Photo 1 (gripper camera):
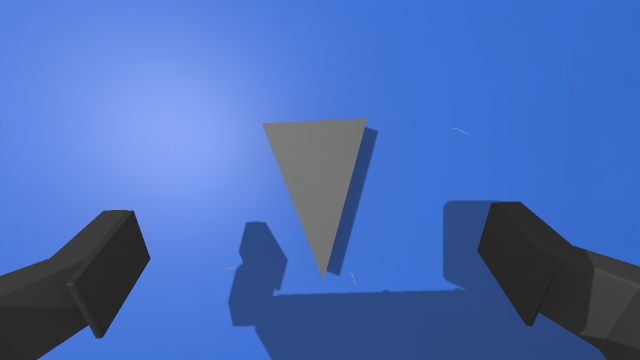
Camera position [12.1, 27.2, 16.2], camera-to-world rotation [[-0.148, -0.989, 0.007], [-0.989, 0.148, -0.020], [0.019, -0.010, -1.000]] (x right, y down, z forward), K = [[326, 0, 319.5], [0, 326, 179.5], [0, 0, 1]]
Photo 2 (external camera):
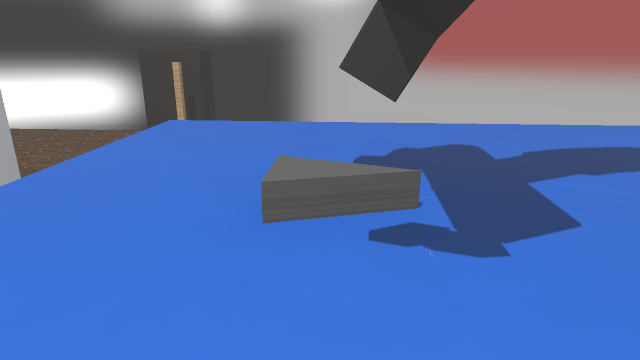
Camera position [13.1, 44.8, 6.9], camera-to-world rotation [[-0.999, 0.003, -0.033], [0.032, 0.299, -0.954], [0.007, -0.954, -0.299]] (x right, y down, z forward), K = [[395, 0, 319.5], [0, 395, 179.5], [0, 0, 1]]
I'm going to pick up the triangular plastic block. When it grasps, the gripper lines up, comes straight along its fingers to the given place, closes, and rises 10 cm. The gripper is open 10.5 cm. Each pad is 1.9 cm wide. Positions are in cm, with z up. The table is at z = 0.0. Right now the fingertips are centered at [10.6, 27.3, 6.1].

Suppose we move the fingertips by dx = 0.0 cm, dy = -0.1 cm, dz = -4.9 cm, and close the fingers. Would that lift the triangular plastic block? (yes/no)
yes

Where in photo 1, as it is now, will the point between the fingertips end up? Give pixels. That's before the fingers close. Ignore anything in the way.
[317, 215]

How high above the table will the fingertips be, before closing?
1.2 cm

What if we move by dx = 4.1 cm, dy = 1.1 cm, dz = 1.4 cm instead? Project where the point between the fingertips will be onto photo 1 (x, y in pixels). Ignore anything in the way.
[250, 93]

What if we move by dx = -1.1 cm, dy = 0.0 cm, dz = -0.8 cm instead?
[319, 261]

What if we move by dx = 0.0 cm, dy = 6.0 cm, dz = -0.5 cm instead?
[130, 257]

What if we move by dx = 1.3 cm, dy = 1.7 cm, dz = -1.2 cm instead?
[261, 194]
